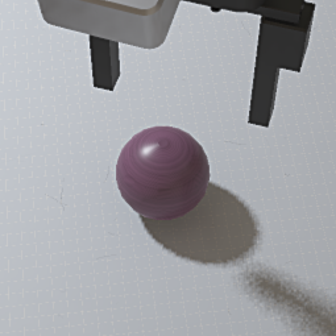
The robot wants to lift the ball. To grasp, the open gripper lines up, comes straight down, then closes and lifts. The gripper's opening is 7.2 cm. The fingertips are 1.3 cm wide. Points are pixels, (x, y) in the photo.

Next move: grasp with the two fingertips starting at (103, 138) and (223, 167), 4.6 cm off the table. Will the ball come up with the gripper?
No.
